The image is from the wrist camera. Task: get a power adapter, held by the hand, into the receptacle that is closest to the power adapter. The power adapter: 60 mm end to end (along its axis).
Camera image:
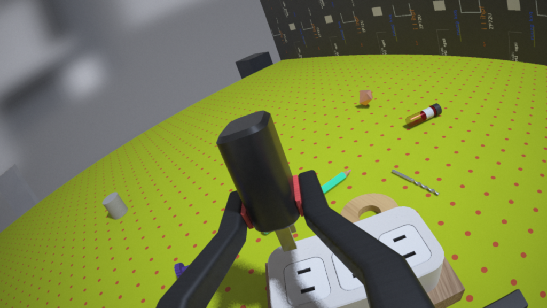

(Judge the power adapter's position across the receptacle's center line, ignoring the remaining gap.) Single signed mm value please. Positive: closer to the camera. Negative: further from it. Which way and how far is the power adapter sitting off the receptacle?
-6.0

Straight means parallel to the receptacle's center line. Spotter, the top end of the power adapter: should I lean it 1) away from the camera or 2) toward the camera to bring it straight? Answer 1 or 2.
2

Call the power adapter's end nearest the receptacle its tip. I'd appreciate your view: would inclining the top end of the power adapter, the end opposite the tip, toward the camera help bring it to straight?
Yes

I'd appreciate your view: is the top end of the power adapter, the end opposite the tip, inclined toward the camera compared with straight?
No

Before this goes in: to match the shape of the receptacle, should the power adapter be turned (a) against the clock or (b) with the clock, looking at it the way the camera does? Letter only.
a
